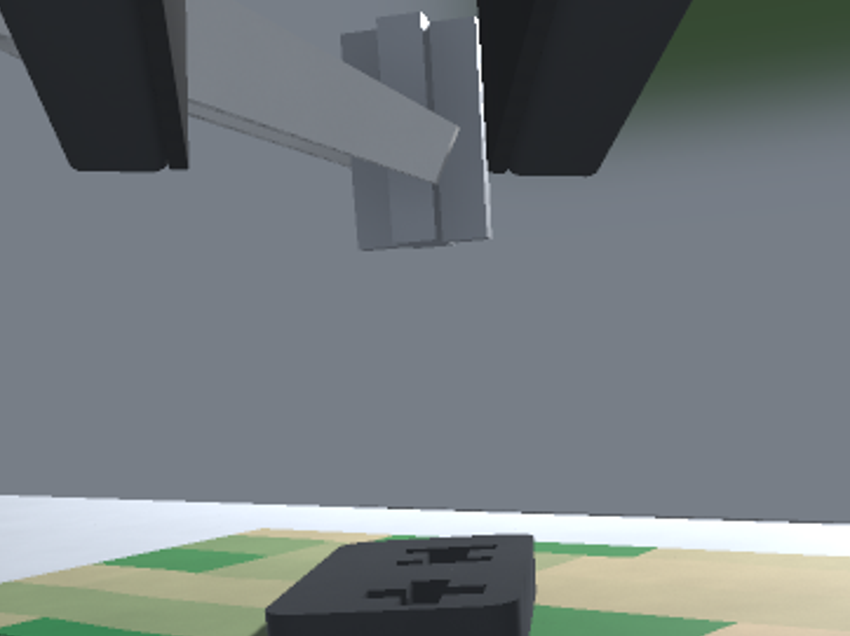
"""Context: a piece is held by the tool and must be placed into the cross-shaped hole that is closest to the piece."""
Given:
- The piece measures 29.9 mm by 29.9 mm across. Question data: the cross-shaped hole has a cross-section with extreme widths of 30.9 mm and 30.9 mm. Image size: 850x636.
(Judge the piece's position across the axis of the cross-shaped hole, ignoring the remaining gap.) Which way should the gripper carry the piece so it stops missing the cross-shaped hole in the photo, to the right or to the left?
It should carry it to the left.
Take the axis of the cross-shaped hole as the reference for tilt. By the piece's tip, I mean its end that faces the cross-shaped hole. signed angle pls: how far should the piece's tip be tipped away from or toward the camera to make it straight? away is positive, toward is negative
-2°
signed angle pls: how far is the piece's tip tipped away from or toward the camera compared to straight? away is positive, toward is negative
+2°
